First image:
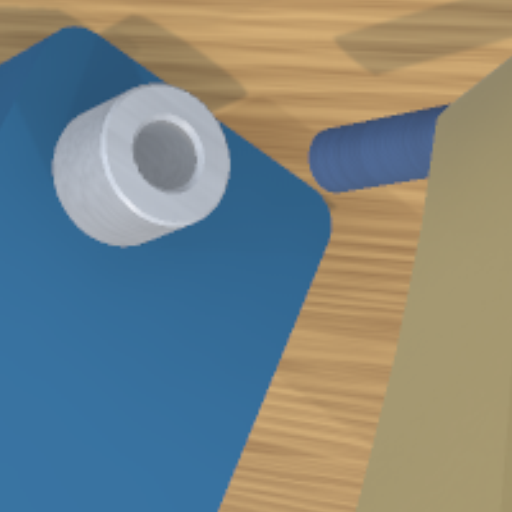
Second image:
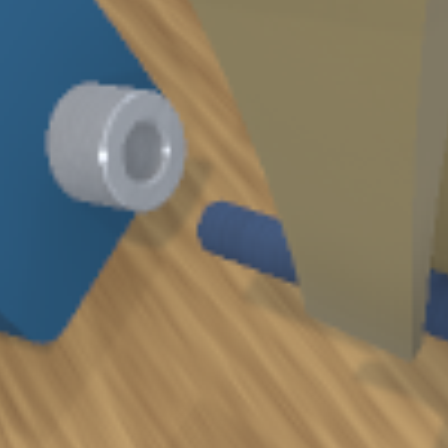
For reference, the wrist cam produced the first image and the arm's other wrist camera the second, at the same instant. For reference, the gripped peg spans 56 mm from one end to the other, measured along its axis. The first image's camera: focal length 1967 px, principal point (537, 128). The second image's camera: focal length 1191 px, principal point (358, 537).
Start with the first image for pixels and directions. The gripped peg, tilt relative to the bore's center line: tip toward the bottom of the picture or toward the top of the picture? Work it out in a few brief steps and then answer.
Tip at (333, 160)
10 mm back along its center line: (400, 148)
If it were straight, that would be at (393, 137)
The difference has a component of 13.4 px toward the bottom of the picture
At about 10.24 px/mm, that's 13.4 / 10.24 = 1.3 mm
Its rear end leans asin(1.3 / 10) = 7° that way, so its tip points toward the top of the picture
Final answer: up
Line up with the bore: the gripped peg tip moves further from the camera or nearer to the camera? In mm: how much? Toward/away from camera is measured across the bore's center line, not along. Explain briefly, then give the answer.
The first image: tip at (333, 160), bore at (168, 153)
The second image: tip at (218, 227), bore at (146, 152)
Let g be the gap along the axis, d the offset away from the first image's camera, and s the offset downward in the first image
s ≈ 7.3 mm
In the first image it looks 14.6 mm out along the axis: 0.56 g + 0.83 d - 0.03 s = 14.6
In the second image it looks 7.3 mm across the axis (down is positive): 0.95 d + 0.32 s = 7.3
Solving: g = 18.7 mm, d = 5.2 mm
Final answer: nearer, 5.2 mm
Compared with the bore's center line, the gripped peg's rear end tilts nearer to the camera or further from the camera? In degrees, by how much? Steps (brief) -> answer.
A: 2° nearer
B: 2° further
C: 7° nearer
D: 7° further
Tip at (333, 160)
10 mm back along its center line: (400, 148)
If it were straight, that would be at (393, 137)
The difference has a component of 3.4 px further from the camera
At about 7.83 px/mm, that's 3.4 / 7.83 = 0.4 mm
Its rear end leans asin(0.4 / 10) = 2° that way, so its tip points nearer to the camera
Final answer: B
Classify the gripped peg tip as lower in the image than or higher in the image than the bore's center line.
lower
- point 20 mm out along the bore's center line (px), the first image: (274, 106)
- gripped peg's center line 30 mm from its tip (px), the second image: (397, 290)
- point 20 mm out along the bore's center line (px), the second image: (261, 172)
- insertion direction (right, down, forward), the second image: [-0.81, -0.29, 0.51]
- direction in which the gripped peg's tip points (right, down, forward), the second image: [-0.72, -0.38, 0.58]
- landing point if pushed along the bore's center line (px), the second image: (112, 205)
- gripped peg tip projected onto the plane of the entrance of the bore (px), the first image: (233, 200)
